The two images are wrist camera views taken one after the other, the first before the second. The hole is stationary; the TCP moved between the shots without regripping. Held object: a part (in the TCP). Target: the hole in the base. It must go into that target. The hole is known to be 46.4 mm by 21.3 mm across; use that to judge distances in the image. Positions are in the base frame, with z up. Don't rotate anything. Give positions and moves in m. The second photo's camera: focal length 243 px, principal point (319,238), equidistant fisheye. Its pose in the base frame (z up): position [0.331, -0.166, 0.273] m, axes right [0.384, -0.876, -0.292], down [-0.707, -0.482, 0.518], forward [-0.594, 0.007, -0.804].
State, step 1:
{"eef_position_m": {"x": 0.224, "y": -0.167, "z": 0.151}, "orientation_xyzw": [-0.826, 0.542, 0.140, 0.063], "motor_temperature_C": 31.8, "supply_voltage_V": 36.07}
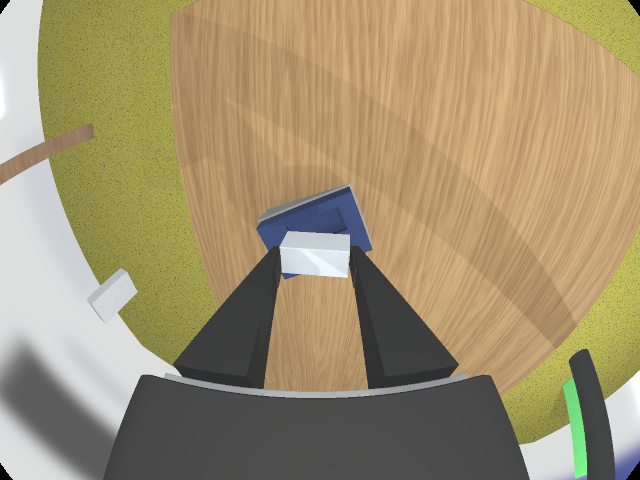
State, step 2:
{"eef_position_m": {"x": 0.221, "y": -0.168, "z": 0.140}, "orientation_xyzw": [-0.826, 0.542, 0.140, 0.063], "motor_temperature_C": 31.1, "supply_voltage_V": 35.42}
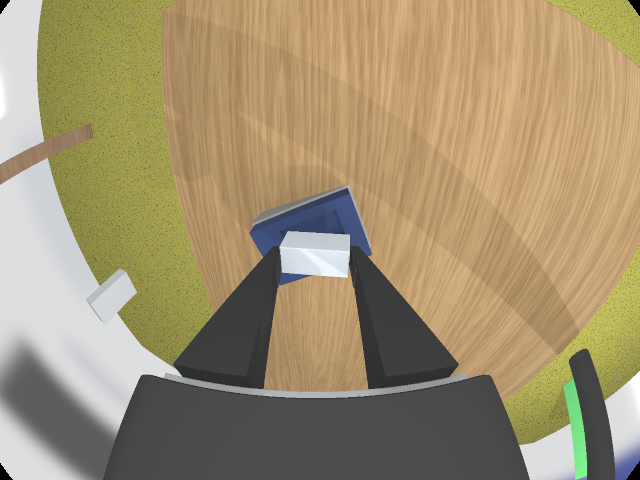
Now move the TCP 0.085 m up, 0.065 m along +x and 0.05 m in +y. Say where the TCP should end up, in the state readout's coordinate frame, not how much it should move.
{"x": 0.286, "y": -0.118, "z": 0.225}
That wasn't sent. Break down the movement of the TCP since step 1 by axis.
{"x": -0.003, "y": -0.001, "z": -0.011}
